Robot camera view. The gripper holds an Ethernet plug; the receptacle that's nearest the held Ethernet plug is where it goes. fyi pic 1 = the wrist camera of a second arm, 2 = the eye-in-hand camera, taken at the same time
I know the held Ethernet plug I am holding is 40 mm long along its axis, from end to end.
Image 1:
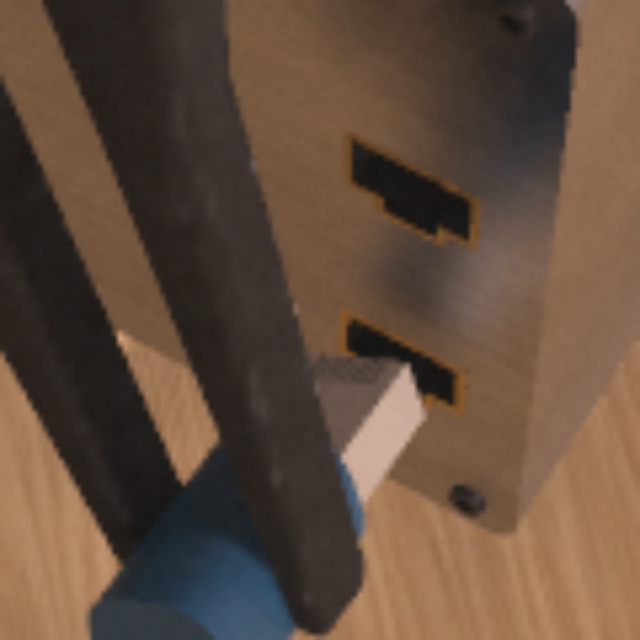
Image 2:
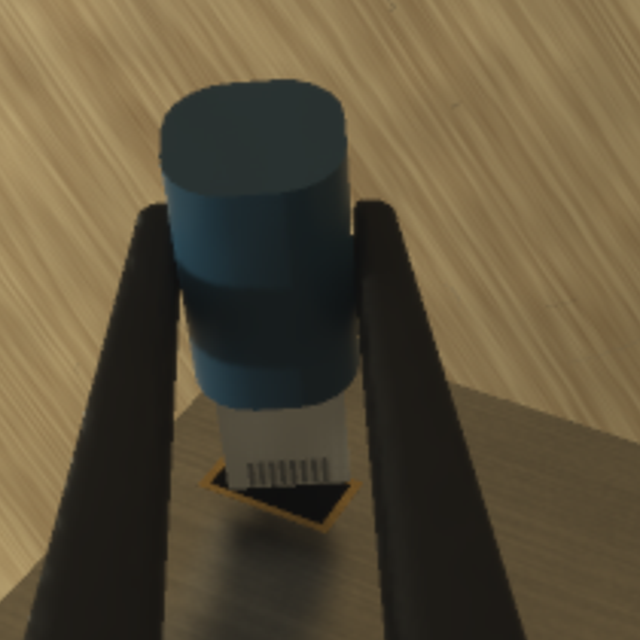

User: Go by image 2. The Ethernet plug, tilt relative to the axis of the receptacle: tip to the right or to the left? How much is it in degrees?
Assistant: right, 8°
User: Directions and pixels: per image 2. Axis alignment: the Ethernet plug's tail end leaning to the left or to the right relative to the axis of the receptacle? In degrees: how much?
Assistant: left, 8°
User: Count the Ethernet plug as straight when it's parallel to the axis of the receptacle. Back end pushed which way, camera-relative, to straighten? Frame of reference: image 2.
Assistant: Away from the camera.
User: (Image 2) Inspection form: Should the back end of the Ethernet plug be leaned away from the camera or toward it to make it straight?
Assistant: The back end should be leaned 13° away from the camera.
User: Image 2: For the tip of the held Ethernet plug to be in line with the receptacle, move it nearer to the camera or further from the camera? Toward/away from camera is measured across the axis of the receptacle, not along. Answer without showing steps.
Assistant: further
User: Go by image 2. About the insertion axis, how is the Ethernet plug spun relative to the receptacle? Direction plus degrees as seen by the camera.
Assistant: CCW 27°
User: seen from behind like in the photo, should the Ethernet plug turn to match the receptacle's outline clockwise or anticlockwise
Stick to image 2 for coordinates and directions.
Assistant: clockwise
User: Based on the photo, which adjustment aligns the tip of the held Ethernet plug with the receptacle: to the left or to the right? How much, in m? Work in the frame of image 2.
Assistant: left, 0.001 m
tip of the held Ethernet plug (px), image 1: [366, 382]
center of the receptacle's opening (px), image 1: [401, 361]
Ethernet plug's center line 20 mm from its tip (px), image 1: [269, 516]
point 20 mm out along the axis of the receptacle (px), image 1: [295, 519]
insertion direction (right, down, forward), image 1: [0.52, -0.75, 0.42]
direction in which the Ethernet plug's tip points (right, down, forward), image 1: [0.46, -0.61, 0.64]
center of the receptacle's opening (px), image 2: [280, 484]
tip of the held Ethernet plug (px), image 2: [288, 460]
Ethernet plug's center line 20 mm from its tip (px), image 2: [272, 314]
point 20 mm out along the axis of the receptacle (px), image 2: [297, 314]
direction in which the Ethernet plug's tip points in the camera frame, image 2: [0.09, 0.73, 0.68]
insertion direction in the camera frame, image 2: [-0.07, 0.86, 0.51]
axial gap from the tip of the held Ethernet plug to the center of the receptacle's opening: 0.005 m
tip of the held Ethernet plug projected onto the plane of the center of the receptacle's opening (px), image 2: [284, 498]
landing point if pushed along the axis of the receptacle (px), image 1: [390, 346]
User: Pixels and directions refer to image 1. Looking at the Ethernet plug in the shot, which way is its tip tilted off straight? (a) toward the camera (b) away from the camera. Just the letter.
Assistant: b
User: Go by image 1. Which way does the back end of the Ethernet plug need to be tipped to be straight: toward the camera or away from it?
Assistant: The back end needs to be tipped away from the camera.
